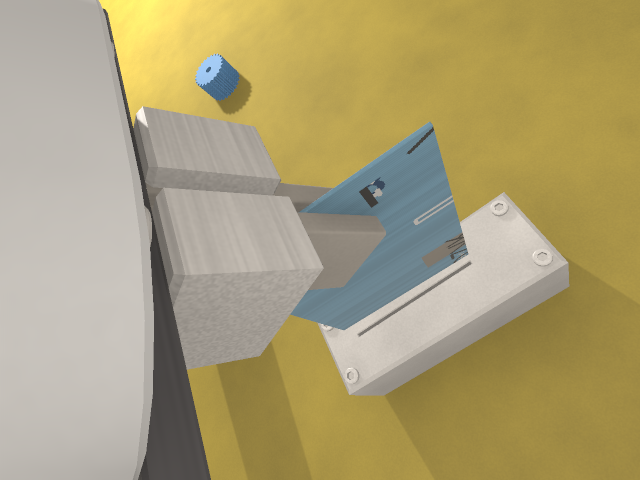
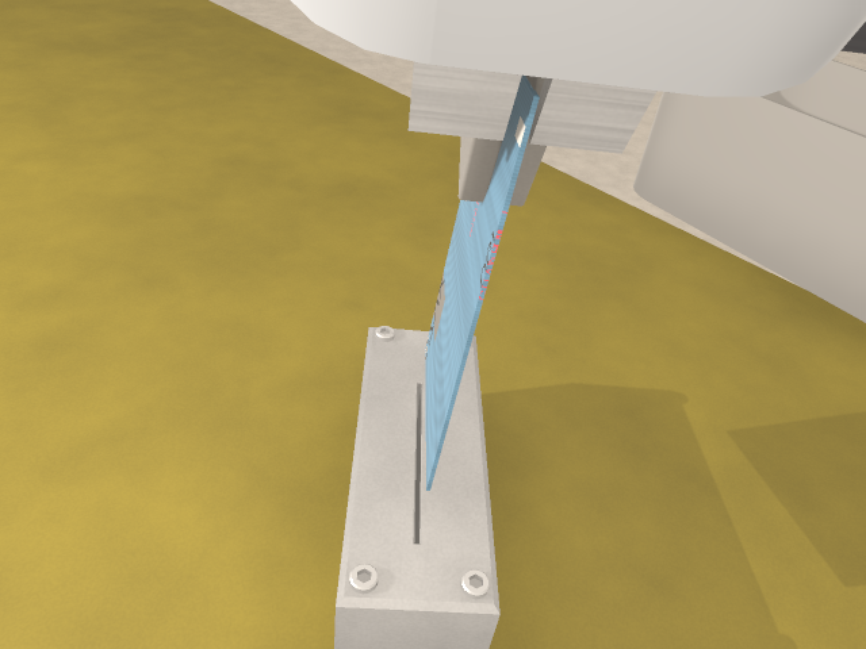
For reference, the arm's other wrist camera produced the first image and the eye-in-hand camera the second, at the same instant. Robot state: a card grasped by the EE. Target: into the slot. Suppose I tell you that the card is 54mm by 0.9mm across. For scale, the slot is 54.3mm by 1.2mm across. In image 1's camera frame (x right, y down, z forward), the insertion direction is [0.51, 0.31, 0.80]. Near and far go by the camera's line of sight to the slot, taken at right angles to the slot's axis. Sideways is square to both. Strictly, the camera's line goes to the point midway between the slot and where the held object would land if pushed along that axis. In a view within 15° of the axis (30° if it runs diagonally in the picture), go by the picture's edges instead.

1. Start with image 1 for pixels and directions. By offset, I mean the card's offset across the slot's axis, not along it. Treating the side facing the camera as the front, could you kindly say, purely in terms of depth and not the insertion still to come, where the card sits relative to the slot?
In front of it
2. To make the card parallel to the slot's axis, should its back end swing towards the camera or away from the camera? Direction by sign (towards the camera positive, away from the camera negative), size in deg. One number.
-7.1
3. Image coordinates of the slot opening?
[412, 300]
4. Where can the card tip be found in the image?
[403, 292]
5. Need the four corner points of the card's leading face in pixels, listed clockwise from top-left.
[346, 326], [463, 254], [465, 256], [347, 328]
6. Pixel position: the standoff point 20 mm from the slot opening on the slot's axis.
[394, 289]
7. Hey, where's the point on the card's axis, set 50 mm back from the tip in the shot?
[363, 258]
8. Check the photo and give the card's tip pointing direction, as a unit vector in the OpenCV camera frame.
[0.39, 0.30, 0.87]
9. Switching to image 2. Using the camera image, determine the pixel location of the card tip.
[427, 411]
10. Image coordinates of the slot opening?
[418, 452]
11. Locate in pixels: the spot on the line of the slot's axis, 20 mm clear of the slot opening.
[426, 399]
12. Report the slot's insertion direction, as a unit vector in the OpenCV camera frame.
[-0.12, 0.79, 0.61]
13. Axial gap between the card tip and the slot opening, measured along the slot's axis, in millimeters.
14.4 mm
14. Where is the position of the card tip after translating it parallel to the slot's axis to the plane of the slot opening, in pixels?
[421, 449]
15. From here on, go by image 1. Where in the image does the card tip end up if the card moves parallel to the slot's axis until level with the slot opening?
[415, 300]
